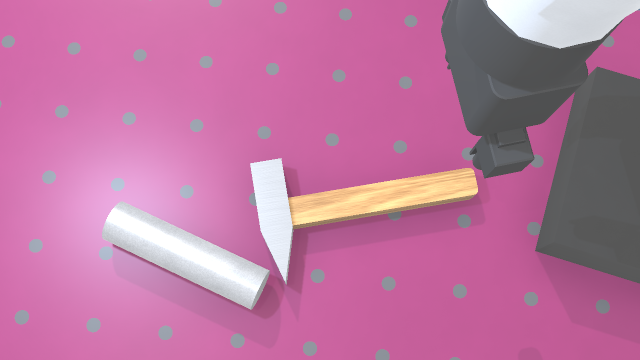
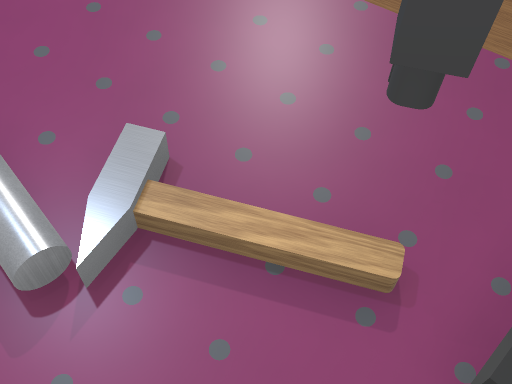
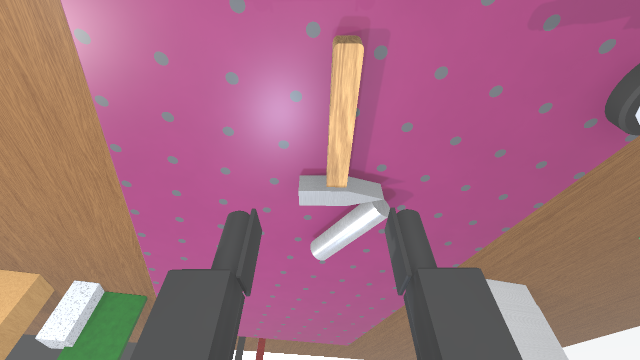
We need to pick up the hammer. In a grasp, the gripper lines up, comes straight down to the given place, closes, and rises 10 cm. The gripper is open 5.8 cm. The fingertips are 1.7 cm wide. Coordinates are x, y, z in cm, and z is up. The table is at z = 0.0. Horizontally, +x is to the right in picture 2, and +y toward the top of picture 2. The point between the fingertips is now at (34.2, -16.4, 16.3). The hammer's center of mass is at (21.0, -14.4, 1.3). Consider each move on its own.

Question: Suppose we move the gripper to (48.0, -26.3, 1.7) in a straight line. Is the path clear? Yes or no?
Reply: No

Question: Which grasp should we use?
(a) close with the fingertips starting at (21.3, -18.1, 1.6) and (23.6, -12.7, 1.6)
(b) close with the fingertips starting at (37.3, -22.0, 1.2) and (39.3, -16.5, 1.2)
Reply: (a)
